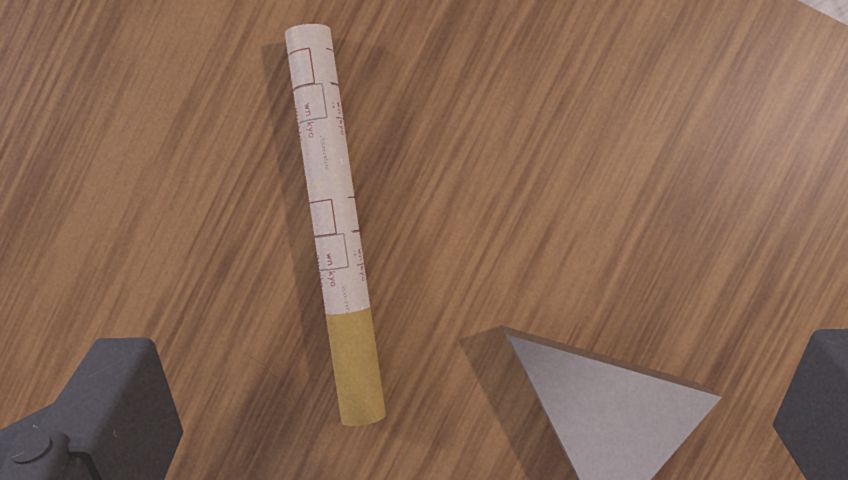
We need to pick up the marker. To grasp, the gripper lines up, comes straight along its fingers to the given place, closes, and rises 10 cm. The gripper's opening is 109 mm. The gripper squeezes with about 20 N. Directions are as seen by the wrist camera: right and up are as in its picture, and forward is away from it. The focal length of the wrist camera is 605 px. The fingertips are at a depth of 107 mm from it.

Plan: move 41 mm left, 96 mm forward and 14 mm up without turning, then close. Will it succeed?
No

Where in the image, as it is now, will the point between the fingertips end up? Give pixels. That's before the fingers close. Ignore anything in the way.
(332, 274)

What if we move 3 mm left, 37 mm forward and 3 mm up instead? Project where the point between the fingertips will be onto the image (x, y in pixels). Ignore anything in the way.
(453, 333)

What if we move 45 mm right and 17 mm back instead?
(792, 410)

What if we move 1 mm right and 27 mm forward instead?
(474, 355)
